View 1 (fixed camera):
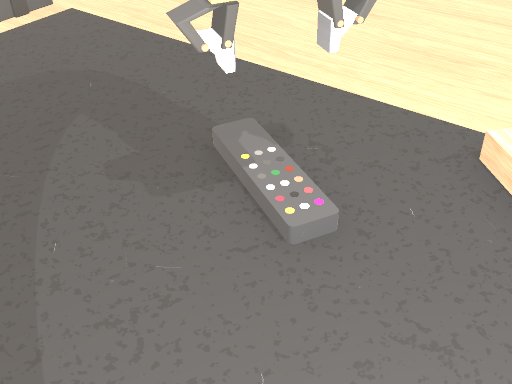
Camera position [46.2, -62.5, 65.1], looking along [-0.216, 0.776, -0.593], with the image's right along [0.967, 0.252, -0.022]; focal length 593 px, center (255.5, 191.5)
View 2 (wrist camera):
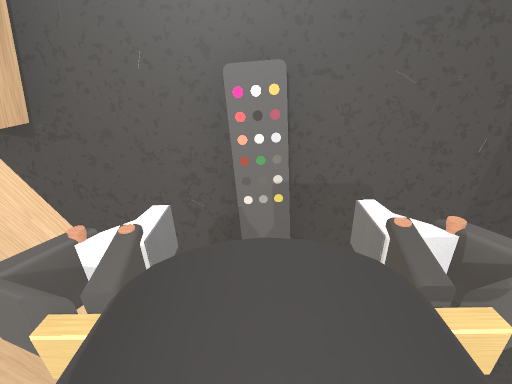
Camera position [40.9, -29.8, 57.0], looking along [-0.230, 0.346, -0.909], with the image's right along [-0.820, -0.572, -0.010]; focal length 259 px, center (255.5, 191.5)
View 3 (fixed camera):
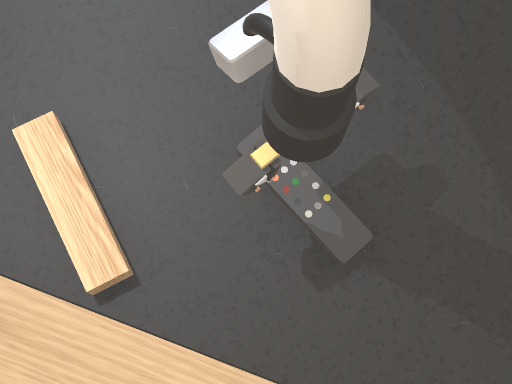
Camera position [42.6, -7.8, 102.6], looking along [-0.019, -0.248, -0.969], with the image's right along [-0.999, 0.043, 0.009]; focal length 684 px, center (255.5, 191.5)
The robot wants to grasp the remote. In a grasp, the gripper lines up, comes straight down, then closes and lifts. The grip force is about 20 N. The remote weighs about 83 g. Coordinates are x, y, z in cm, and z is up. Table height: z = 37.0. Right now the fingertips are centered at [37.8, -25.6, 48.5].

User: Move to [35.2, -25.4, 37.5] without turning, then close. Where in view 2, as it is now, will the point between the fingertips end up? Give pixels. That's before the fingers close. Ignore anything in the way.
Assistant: [286, 168]

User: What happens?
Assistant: A finger hits the remote on the way in.

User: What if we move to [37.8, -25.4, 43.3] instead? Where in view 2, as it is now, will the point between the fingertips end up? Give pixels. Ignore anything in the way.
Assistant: [260, 177]

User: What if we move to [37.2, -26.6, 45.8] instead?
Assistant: [285, 183]

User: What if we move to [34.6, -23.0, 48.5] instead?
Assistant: [287, 301]

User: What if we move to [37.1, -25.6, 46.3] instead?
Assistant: [273, 206]

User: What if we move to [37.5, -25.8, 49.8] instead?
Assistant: [274, 243]

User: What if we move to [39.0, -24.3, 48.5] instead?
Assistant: [216, 232]

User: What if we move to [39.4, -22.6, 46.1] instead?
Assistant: [201, 224]

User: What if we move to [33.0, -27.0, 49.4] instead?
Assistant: [389, 274]
